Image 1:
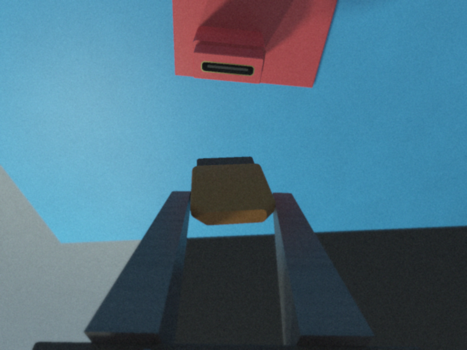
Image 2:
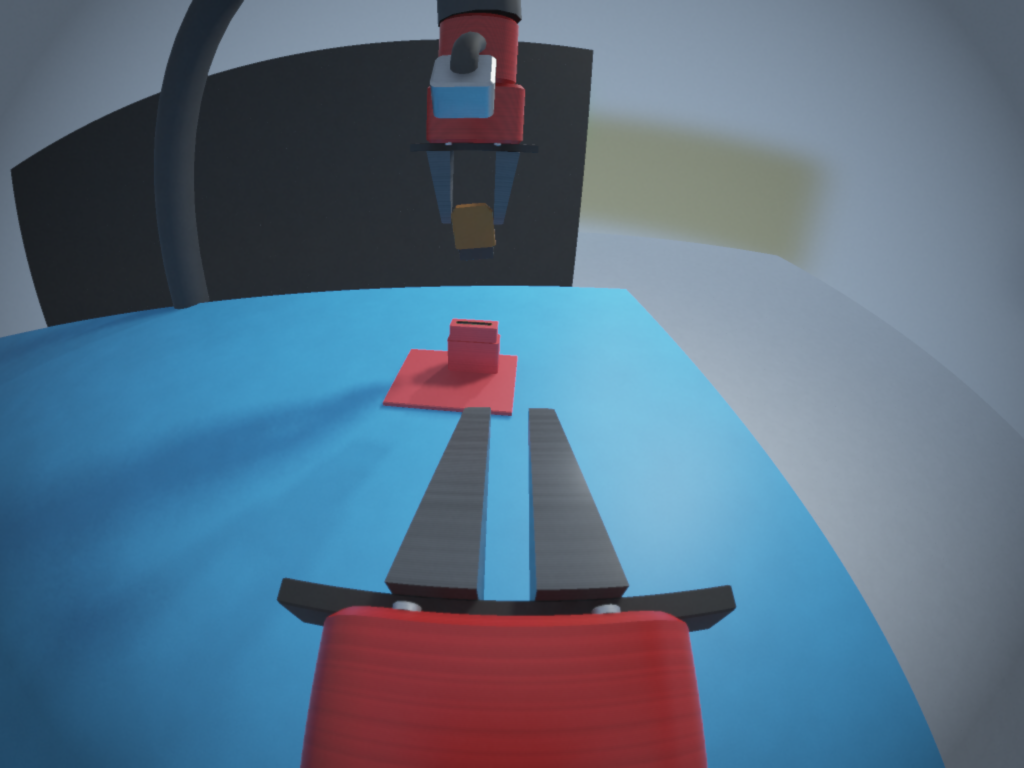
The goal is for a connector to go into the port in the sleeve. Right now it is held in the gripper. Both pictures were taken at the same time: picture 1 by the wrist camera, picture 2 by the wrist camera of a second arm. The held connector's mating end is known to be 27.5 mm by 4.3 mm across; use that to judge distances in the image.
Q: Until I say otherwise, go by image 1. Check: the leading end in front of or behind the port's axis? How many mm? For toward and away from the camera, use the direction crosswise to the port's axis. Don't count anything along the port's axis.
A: behind, 27.9 mm
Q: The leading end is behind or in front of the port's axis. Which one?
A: behind
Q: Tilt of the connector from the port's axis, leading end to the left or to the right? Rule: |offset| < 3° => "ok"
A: left
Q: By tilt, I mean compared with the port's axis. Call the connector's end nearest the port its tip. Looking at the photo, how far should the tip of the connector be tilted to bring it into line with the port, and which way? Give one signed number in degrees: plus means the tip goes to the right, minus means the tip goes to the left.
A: 5°
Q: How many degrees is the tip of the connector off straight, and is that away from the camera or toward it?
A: 14°, away from the camera
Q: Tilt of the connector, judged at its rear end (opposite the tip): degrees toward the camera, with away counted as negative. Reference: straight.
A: 14°
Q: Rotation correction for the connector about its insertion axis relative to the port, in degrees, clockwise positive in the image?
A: +4
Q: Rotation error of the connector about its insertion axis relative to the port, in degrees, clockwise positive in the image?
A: -4
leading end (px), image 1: [224, 161]
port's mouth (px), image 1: [227, 68]
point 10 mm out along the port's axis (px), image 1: [227, 76]
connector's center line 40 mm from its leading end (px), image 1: [233, 206]
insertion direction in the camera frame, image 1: [0.01, -0.66, 0.75]
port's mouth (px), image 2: [474, 323]
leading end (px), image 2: [477, 258]
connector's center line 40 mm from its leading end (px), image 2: [471, 213]
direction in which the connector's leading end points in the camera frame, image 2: [0.06, 0.68, 0.73]
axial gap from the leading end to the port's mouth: 45.2 mm
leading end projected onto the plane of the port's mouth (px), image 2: [476, 309]
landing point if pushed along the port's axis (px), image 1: [227, 114]
